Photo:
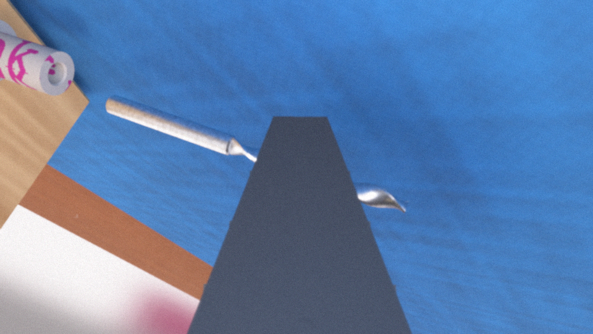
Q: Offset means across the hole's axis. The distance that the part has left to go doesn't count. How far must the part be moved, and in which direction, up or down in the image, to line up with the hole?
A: 1.9 mm up

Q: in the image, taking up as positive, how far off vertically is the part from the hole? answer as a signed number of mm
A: -1.9 mm

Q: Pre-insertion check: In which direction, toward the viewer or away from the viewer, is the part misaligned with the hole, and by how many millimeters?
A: Away from the viewer, 5.3 mm

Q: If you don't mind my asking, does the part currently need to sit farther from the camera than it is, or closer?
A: closer

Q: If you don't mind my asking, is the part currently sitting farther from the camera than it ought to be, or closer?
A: farther
